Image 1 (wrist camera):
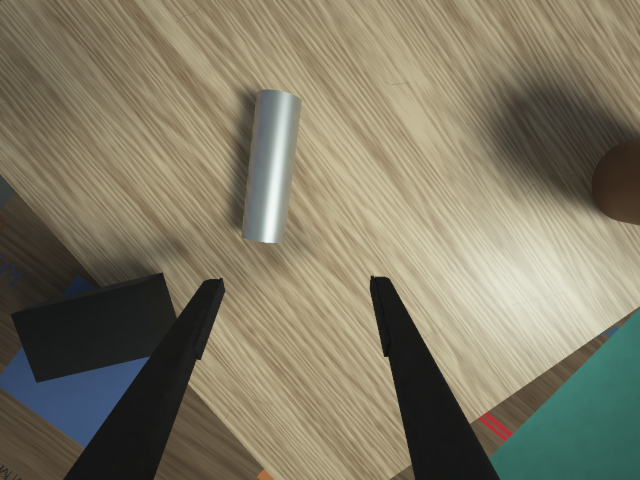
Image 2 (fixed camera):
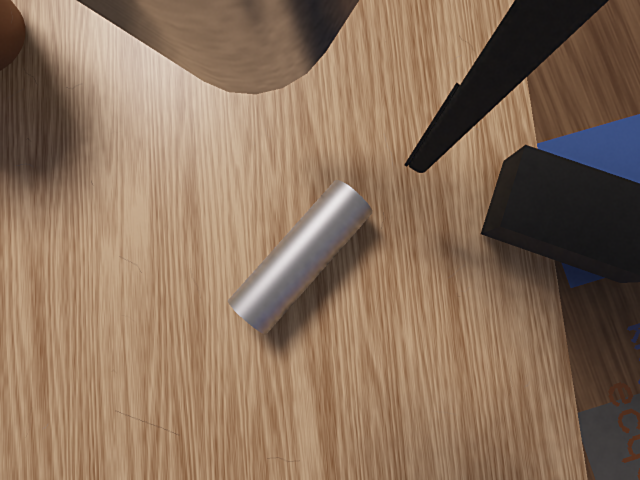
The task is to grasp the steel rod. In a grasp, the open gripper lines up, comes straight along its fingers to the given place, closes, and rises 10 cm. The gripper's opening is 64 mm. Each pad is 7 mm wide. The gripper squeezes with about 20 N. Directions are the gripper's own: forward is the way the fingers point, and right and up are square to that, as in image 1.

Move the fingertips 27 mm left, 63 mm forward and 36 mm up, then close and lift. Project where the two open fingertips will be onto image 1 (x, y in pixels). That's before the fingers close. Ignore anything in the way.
(192, 159) and (309, 157)

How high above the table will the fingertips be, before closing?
4 mm

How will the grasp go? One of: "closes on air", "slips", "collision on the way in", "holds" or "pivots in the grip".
holds
